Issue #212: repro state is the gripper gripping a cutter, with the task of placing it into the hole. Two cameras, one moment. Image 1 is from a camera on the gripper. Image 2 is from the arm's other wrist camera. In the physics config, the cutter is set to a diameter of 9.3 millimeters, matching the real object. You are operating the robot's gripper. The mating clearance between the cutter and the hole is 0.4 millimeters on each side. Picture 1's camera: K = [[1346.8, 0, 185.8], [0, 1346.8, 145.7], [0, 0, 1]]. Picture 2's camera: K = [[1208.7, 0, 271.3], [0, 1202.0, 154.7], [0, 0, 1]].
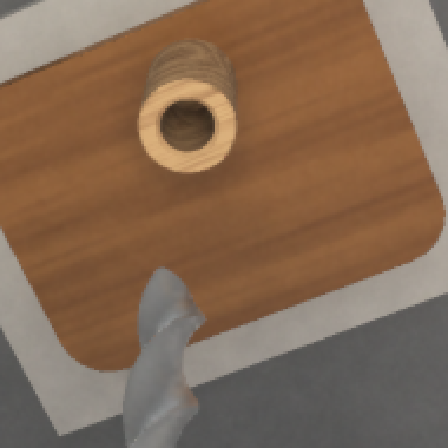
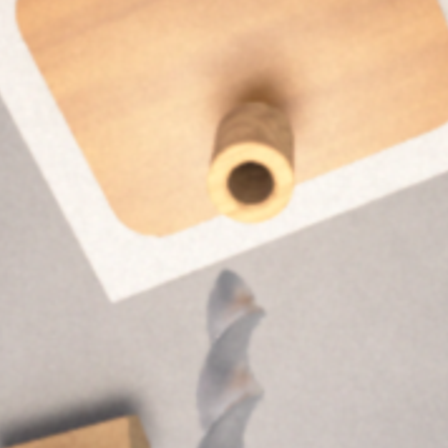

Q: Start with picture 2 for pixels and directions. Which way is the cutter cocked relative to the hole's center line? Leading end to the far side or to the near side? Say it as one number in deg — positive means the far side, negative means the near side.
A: 0
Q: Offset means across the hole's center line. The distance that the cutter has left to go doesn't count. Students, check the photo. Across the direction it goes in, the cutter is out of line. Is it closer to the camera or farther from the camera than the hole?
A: Closer
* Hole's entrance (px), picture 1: (187, 127)
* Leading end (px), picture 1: (174, 294)
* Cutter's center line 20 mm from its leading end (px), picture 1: (166, 362)
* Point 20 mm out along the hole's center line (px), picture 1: (183, 165)
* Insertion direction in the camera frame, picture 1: [0.03, -0.33, 0.94]
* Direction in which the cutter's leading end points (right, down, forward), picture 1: [0.04, -0.33, 0.94]
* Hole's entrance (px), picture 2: (250, 184)
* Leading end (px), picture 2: (237, 292)
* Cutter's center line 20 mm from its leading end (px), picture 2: (233, 354)
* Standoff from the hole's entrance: 60.1 mm
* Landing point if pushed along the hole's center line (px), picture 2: (250, 163)
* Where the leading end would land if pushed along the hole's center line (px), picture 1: (187, 151)
